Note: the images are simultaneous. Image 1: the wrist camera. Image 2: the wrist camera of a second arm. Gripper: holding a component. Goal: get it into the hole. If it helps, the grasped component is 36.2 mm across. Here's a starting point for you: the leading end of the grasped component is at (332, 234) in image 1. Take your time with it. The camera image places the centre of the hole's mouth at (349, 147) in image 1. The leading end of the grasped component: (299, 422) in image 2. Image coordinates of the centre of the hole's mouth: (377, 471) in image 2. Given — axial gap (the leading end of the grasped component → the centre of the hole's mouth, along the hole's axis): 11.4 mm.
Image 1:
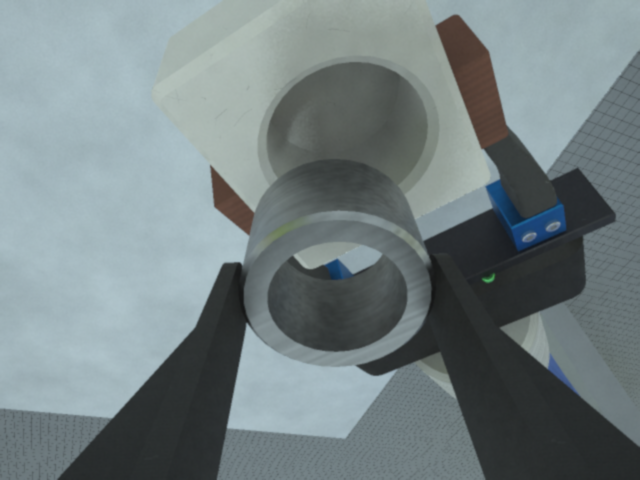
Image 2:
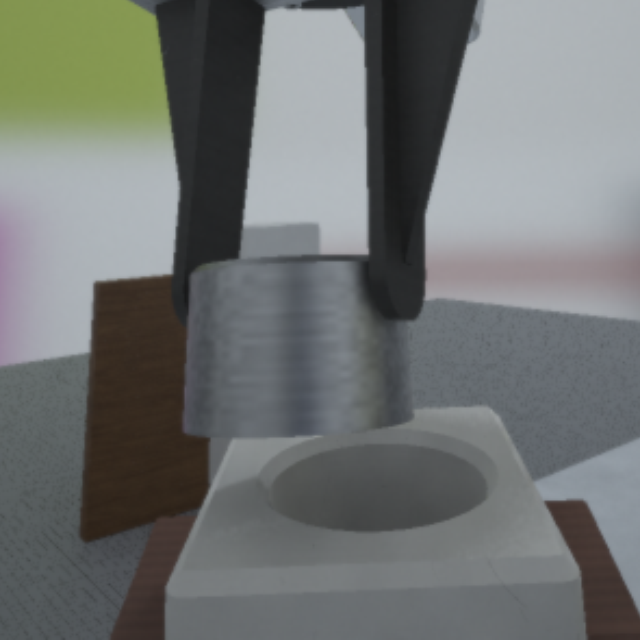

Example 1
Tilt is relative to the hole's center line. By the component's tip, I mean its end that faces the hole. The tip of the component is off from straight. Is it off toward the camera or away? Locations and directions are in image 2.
toward
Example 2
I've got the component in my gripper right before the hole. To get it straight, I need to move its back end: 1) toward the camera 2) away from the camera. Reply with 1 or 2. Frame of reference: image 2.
1
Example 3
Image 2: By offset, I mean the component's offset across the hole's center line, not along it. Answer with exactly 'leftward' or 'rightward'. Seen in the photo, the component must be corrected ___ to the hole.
rightward
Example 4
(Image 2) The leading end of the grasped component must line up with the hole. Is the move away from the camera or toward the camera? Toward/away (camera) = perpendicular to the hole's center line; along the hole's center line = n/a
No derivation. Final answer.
away
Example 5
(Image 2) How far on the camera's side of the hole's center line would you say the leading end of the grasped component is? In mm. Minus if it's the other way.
+10.2
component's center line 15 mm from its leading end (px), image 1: (335, 274)
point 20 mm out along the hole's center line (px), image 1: (367, 202)
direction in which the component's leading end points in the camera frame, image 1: [-0.01, -0.53, 0.85]
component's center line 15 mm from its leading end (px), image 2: (298, 318)
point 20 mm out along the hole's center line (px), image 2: (371, 343)
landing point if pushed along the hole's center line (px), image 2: (301, 504)
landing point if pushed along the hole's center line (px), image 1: (326, 203)
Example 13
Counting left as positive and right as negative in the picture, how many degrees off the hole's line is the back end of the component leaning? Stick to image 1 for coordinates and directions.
4°
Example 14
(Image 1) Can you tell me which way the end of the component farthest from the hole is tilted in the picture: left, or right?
Left
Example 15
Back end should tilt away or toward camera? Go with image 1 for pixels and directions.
away
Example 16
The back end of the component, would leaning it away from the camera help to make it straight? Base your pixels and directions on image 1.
Yes
